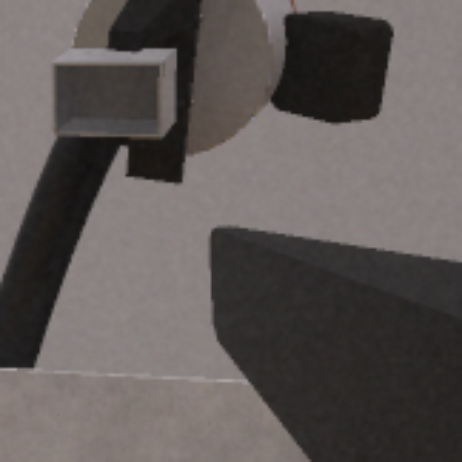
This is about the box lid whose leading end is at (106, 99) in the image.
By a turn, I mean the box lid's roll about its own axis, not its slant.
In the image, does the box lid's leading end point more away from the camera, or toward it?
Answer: toward

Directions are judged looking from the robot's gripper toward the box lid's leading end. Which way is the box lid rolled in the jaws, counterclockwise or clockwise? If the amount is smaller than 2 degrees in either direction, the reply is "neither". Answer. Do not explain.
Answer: clockwise
